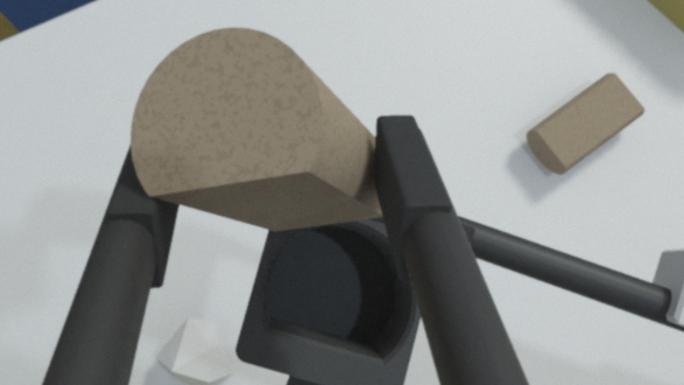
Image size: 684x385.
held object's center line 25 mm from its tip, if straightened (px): (331, 174)
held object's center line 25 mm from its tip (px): (290, 165)

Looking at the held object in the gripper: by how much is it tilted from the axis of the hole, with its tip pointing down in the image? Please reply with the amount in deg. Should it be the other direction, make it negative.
4.2

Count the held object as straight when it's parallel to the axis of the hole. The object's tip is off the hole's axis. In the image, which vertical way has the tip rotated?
Down
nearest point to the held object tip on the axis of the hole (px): (339, 301)

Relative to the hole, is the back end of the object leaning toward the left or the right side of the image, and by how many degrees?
Toward the left side, 18.3 degrees

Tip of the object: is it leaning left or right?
Right.

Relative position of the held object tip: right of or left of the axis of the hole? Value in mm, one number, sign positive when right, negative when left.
-3.2

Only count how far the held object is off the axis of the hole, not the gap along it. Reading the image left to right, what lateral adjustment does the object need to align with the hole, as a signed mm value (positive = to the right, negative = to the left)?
+3.2 mm

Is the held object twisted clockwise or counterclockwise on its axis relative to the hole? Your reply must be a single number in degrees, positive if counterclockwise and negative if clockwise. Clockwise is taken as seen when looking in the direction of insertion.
21.7

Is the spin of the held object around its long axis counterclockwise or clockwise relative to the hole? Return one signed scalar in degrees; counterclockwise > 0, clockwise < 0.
21.7
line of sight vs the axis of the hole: 5.6°
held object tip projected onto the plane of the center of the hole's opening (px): (322, 187)
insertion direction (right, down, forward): [0.01, 0.11, 0.99]
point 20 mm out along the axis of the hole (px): (344, 305)

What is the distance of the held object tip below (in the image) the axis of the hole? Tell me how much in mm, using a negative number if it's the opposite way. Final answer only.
-25.9
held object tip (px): (324, 185)
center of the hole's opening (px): (337, 298)
